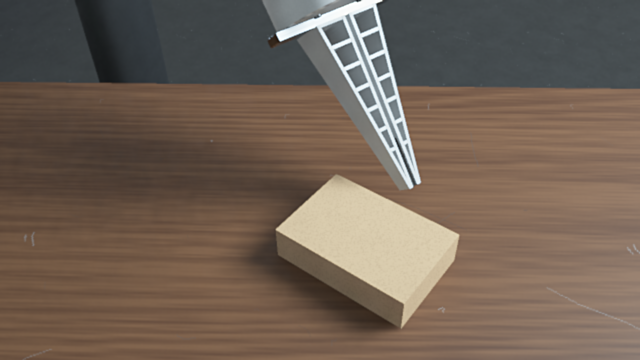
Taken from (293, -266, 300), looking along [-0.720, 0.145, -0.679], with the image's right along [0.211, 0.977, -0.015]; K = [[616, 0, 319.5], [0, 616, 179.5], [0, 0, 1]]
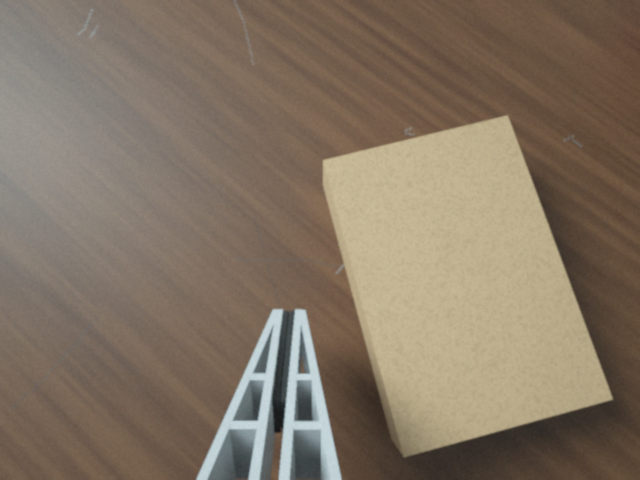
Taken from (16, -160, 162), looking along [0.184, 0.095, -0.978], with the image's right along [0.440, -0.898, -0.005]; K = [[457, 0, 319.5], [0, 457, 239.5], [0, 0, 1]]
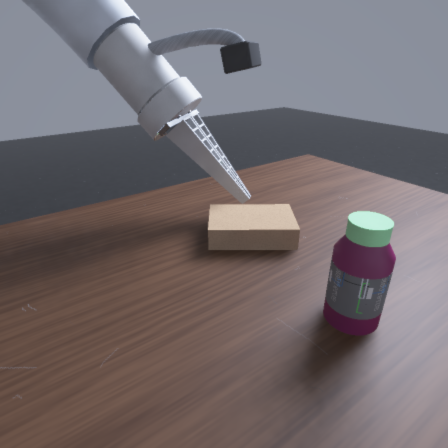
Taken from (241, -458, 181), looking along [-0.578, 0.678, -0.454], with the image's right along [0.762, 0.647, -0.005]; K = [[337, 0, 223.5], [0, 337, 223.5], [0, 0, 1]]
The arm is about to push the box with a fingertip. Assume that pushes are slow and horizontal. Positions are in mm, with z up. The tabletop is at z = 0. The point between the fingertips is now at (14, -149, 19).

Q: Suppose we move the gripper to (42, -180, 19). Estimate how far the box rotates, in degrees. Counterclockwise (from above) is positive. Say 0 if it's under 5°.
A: 0
